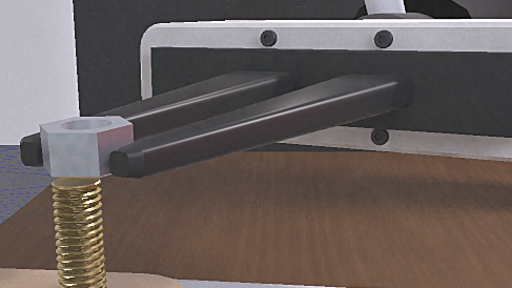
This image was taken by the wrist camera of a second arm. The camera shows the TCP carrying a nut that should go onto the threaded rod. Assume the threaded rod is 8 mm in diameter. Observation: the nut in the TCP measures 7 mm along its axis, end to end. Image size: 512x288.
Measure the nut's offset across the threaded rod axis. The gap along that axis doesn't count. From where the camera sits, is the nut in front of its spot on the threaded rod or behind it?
in front
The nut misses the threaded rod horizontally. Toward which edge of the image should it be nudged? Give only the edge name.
left
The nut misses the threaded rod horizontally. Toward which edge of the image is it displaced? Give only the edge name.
right
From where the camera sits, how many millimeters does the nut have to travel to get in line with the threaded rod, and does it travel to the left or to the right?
2.1 mm, to the left
